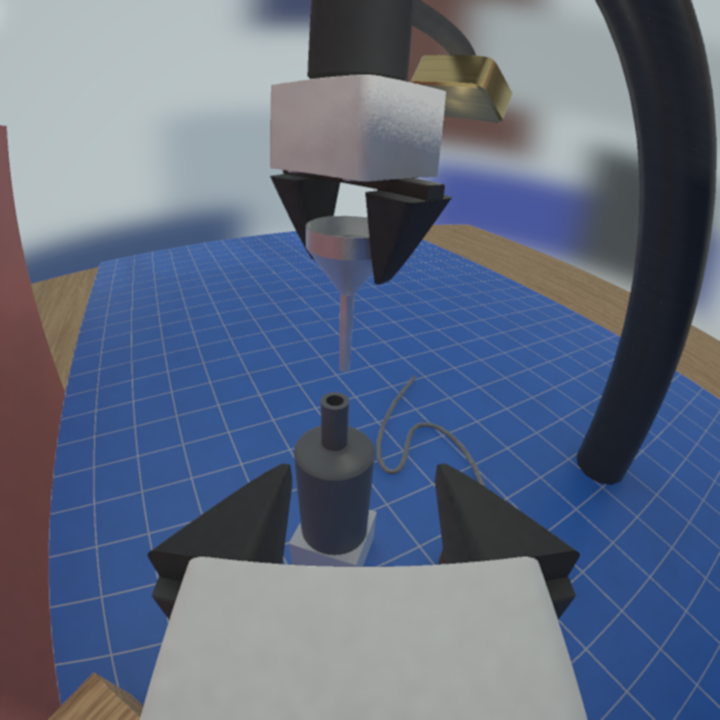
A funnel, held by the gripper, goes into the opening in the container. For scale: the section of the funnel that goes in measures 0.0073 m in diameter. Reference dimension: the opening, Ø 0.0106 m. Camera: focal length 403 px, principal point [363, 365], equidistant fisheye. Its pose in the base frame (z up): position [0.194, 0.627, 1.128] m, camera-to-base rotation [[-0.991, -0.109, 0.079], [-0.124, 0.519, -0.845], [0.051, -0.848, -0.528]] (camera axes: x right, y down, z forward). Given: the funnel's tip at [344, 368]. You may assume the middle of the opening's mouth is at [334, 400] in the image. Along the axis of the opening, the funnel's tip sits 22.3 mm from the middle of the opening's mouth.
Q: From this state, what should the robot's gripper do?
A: Tilt the funnel's upper end 2.4 degrees away from the viewer, pivoting on its bottom. Move the funnel 5.1 mm to the left. Then guide it straight in.
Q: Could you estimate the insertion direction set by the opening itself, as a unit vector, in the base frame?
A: [0.00, 0.00, -1.00]
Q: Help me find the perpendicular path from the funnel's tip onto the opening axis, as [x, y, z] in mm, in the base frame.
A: [5.1, 0.2, 0.0]
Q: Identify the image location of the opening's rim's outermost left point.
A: [325, 400]
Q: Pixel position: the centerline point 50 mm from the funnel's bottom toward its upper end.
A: [347, 284]
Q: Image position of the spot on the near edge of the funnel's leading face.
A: [344, 371]
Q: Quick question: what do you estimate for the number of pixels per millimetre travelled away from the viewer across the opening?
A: 1.0
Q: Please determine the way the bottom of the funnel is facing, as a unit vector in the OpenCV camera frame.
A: [-0.05, 0.82, 0.56]
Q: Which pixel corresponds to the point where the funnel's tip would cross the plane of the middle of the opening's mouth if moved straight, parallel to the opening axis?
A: [343, 401]
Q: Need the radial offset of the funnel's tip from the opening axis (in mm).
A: 5.1 mm
